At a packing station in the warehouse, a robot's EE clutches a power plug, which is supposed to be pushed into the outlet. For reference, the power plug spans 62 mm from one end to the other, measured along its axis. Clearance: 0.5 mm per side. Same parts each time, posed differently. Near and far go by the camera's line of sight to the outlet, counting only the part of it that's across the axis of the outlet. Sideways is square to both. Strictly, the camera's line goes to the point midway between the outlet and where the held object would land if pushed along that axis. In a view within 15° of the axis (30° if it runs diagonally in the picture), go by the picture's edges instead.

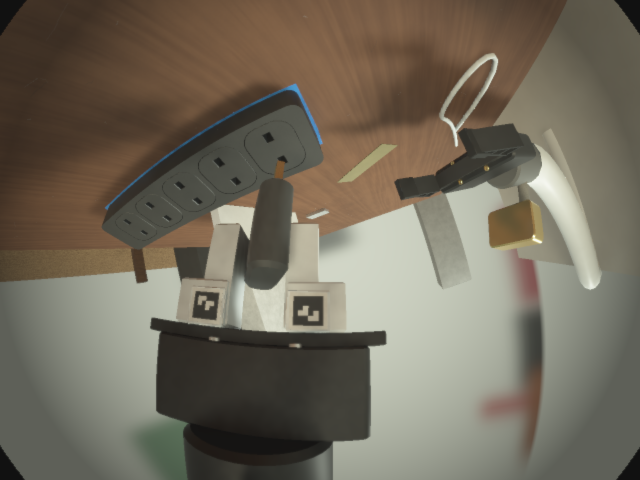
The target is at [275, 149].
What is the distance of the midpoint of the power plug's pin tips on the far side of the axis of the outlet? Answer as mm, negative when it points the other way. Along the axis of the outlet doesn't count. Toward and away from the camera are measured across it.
-1

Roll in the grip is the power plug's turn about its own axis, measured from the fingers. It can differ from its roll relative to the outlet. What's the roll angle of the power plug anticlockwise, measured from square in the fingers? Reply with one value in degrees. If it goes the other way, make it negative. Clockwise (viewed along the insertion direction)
-21

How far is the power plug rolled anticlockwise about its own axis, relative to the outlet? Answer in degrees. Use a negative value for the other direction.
-39

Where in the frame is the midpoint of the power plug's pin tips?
[275, 177]

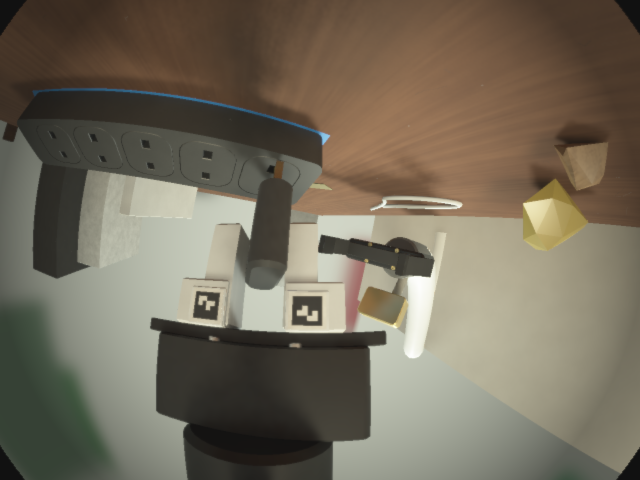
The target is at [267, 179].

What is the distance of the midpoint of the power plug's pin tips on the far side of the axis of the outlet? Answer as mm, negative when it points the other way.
-9

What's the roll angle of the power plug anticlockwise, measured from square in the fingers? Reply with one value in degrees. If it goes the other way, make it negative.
-19

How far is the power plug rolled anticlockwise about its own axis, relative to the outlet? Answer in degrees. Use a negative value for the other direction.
+7

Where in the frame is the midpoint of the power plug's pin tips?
[275, 177]

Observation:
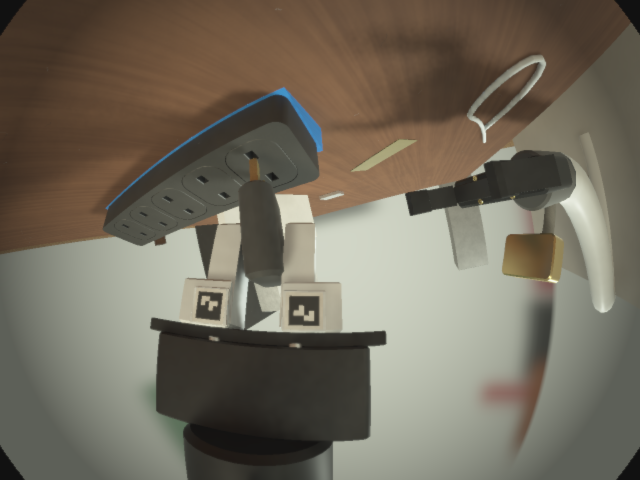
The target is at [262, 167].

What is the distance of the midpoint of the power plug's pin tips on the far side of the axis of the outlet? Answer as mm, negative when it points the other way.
-1

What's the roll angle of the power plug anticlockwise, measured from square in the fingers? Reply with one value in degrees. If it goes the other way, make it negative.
-1

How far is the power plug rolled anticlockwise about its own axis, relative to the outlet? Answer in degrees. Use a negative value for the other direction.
-21

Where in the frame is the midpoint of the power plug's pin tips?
[258, 172]

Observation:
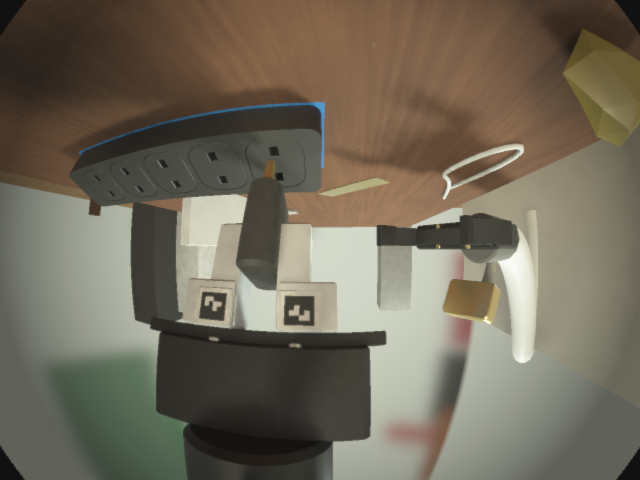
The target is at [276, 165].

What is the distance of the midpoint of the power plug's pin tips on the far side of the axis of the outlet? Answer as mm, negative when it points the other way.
0

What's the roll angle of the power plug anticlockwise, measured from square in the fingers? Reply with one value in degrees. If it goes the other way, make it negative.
0

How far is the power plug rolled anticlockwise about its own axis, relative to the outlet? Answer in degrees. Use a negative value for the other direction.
0

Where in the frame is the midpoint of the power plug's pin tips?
[274, 177]

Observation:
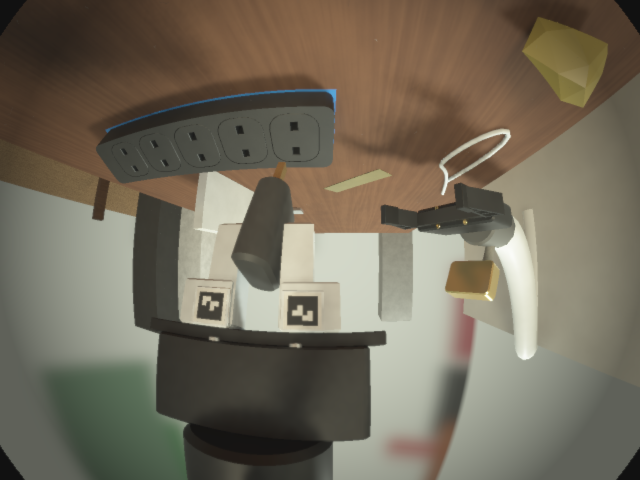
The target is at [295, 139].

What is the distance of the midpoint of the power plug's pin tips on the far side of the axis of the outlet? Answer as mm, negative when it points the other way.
-1

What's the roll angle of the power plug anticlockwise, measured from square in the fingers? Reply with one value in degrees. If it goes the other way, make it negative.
0

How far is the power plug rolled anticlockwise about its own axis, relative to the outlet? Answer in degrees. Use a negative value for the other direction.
0

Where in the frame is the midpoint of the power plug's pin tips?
[285, 179]

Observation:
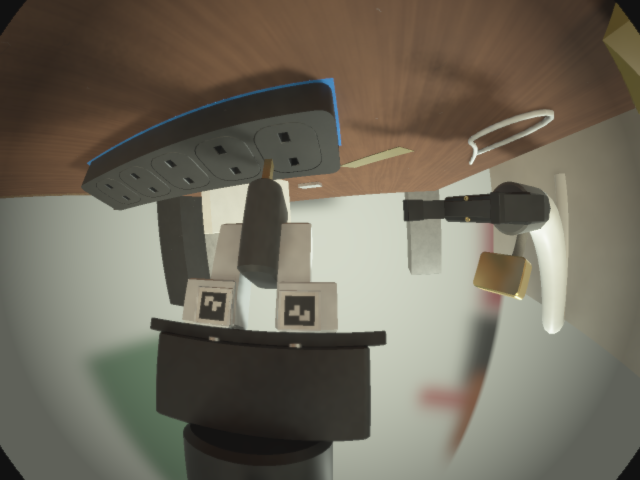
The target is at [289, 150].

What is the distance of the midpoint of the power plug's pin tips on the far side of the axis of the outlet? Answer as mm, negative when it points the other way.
+10

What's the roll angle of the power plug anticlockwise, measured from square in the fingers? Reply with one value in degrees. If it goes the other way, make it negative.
0

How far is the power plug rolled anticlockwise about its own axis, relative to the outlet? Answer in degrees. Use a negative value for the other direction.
-8

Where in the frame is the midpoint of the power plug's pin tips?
[272, 174]

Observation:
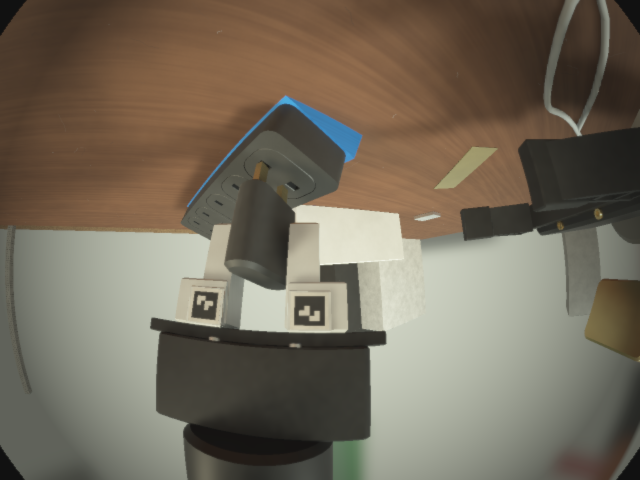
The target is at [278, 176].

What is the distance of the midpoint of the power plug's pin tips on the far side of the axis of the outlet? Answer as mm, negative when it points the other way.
-1

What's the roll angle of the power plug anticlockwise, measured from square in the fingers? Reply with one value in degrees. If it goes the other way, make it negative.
+23

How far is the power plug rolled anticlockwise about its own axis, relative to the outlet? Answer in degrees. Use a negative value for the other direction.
-22

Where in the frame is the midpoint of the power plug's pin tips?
[273, 177]

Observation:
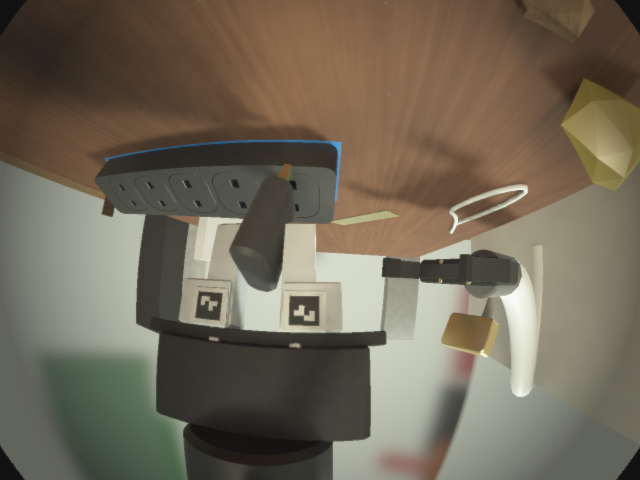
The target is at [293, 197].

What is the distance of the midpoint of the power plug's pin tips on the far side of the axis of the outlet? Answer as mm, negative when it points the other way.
-17

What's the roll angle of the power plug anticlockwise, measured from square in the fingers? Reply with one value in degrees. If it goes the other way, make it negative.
-1

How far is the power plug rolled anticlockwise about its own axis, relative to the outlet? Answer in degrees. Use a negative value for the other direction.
0

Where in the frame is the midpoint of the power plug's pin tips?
[290, 182]
